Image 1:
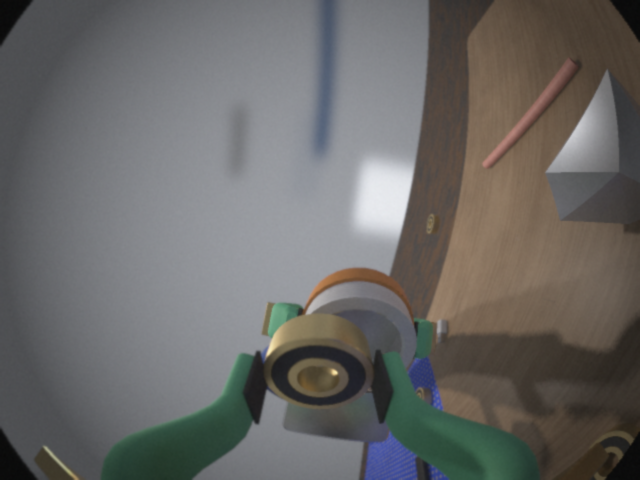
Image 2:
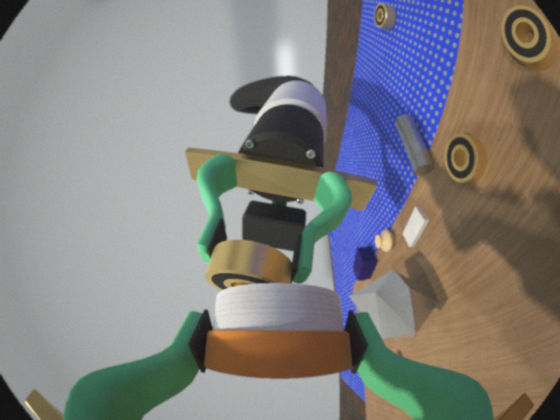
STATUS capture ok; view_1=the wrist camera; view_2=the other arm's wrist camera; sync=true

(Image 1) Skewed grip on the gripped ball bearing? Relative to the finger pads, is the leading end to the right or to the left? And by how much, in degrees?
right, 2 degrees
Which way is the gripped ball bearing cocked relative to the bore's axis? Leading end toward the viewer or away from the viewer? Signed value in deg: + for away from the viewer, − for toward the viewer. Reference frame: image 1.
-1
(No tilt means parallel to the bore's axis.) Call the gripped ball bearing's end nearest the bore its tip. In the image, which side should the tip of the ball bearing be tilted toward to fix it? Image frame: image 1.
Right
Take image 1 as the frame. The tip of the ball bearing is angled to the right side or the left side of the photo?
It is angled to the left side.
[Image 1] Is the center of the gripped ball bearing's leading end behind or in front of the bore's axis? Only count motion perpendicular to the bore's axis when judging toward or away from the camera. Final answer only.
in front
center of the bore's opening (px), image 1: (356, 350)
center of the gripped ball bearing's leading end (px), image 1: (319, 353)
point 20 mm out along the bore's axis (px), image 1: (353, 390)
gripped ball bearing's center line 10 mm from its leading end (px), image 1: (318, 374)
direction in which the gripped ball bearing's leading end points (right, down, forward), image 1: [0.03, -0.23, 0.97]
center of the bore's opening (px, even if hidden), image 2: (278, 304)
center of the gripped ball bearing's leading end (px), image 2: (246, 288)
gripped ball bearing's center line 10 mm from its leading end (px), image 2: (251, 266)
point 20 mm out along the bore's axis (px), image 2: (278, 258)
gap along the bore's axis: 6.8 mm
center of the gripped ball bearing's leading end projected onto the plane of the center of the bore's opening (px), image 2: (245, 304)
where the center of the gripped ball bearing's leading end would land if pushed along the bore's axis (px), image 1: (322, 342)
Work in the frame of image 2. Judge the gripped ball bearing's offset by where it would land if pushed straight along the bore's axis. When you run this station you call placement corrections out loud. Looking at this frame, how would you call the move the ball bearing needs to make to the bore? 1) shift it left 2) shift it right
2
